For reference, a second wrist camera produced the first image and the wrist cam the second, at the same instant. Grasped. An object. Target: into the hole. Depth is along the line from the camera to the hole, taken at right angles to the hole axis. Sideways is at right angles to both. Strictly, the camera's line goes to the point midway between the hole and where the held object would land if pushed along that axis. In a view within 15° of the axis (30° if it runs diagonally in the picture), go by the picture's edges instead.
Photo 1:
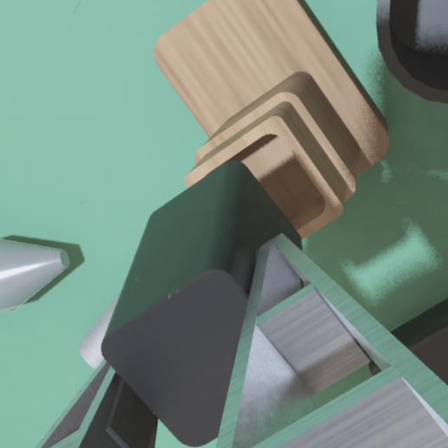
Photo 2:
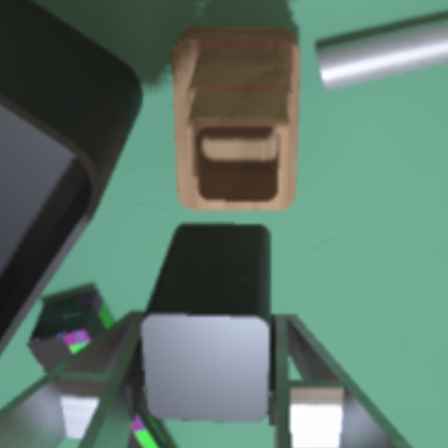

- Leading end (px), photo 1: (225, 232)
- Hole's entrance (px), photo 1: (263, 194)
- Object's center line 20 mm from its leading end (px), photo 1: (215, 291)
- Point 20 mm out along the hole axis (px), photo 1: (248, 223)
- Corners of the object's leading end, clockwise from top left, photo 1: (142, 219), (237, 153), (308, 244), (214, 305)
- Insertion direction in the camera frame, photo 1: [0.13, -0.25, 0.96]
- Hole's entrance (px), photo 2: (238, 164)
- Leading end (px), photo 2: (222, 267)
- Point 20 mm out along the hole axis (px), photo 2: (236, 202)
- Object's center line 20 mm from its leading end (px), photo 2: (214, 315)
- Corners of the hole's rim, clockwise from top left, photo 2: (196, 126), (280, 126), (278, 201), (198, 201)
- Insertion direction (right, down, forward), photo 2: [0.00, -0.50, 0.87]
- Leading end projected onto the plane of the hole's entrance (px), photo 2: (229, 180)
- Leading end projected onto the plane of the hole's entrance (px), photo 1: (260, 172)

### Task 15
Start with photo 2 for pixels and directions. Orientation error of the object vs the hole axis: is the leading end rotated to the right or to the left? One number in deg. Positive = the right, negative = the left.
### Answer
2

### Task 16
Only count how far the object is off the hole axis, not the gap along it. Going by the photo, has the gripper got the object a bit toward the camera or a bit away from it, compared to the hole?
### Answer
A bit away from the camera, 4 mm.

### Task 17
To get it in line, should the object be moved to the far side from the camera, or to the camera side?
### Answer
To the camera side, 4 mm.

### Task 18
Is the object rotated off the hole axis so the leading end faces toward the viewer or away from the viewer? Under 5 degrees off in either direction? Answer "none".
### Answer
Away
